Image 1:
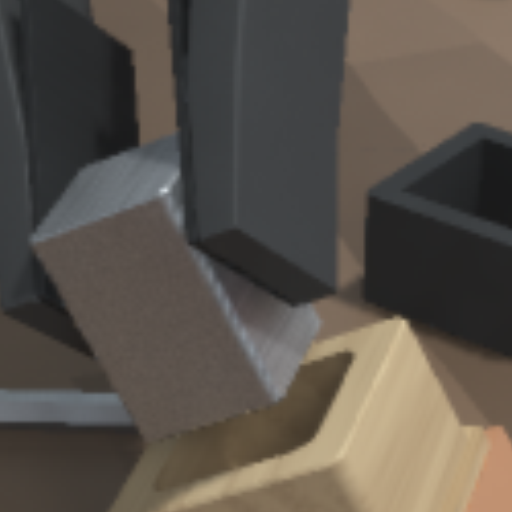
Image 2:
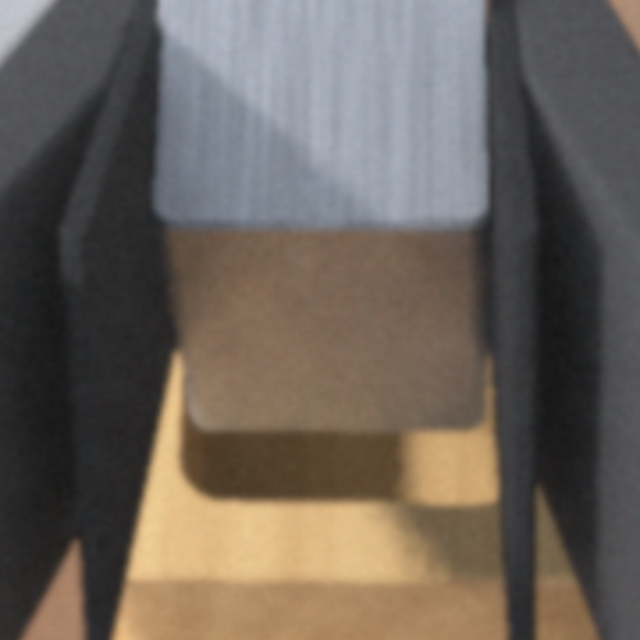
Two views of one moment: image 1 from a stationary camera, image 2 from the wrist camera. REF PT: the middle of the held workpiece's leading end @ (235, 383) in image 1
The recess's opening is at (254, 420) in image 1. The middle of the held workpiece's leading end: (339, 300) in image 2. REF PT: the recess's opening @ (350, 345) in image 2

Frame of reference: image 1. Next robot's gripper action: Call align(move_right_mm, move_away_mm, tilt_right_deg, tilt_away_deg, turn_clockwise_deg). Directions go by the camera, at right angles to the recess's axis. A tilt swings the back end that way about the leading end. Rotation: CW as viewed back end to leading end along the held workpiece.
align(-0.1, 0.8, 0, 0, 0)
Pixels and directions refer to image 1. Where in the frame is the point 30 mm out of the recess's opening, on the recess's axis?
(126, 192)
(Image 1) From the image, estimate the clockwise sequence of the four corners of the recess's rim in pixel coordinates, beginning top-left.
(202, 396), (360, 345), (311, 446), (145, 496)
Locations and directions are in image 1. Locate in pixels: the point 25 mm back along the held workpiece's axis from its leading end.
(127, 191)
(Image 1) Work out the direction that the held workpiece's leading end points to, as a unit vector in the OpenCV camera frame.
[0.47, 0.80, 0.38]
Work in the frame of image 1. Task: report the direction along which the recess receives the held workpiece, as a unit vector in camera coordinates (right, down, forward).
[0.47, 0.80, 0.38]
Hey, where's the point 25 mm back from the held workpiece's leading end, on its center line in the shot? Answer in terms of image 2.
(322, 92)
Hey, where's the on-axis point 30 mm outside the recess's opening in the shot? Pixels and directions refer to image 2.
(333, 104)
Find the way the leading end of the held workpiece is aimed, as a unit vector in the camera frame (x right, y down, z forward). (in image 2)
[0.10, 0.51, 0.85]
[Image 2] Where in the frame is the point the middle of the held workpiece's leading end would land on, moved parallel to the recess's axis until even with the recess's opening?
(342, 336)
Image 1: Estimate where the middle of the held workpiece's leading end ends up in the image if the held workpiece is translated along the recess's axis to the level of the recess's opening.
(256, 421)
